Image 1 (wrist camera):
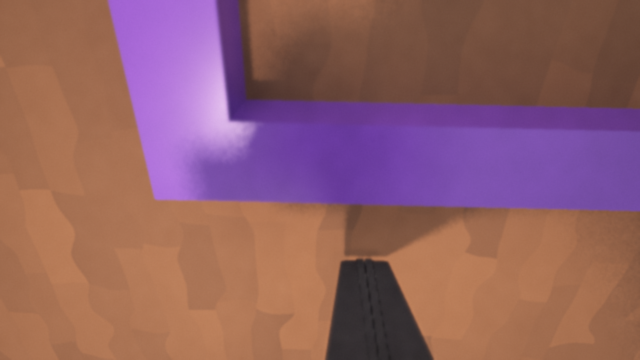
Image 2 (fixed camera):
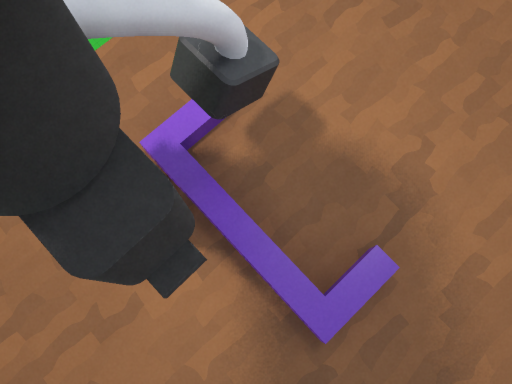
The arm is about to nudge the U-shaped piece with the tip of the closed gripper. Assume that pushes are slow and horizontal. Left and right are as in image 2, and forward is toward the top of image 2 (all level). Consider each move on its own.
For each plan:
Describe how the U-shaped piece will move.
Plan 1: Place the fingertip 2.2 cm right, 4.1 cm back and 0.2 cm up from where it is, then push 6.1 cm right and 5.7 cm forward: It slides, and turns counterclockwise by about 25° (seen from above).
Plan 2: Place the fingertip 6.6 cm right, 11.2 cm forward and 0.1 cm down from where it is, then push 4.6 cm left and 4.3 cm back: It slides, and turns counterclockwise by about 10° (seen from above).
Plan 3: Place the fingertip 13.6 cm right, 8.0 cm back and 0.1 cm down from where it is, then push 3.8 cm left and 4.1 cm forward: It slides along with almost no turn.
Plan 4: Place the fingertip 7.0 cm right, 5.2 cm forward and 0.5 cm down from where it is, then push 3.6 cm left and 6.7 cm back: It slides, and turns counterclockwise by about 10° (seen from above).
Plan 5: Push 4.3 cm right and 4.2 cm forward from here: It slides, and turns clockwise by about 20° (seen from above).
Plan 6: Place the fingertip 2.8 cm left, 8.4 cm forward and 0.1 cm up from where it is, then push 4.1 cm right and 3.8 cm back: It slides along with almost no turn.
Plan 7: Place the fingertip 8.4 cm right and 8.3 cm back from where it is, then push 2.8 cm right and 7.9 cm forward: It slides, and turns counterclockwise by about 30° (seen from above).
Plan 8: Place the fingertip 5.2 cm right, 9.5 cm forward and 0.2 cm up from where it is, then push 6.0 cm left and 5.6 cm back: It slides, and turns counterclockwise by about 30° (seen from above).
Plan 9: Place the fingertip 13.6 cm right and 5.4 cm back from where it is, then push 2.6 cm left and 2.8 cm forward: It slides along with almost no turn.
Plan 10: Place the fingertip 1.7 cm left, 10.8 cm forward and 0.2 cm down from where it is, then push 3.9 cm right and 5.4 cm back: It slides along with almost no turn.
